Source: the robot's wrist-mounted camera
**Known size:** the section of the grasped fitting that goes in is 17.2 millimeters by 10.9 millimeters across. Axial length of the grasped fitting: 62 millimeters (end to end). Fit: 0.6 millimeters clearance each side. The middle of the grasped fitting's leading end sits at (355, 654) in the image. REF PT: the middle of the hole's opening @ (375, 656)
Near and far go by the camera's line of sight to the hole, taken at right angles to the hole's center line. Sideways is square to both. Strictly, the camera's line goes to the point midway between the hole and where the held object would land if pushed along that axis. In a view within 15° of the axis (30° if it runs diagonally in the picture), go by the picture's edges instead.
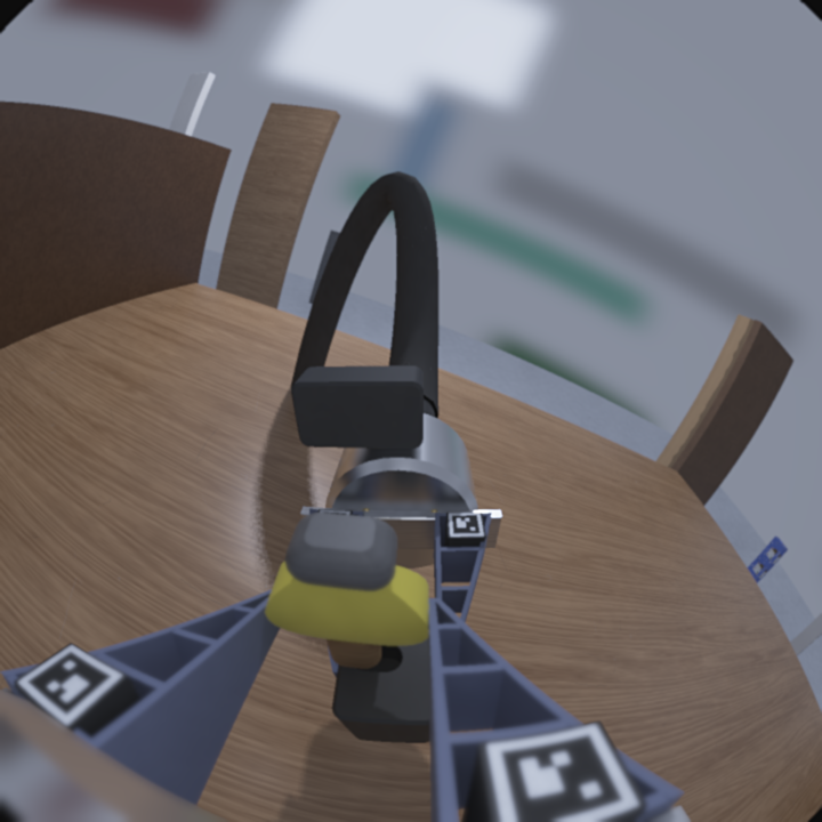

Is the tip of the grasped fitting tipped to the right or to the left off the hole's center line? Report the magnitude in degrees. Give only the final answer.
5 degrees left
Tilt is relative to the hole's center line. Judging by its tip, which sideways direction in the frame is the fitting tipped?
Left
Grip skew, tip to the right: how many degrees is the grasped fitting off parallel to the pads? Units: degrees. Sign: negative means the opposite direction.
-4
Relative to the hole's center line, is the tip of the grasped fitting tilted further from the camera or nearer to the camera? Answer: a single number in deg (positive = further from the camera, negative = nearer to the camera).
-1
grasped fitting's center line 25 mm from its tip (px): (350, 619)
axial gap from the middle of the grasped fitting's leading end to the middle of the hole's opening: 2 mm
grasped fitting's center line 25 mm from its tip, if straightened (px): (344, 622)
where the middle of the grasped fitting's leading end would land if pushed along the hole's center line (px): (356, 657)
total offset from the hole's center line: 7 mm
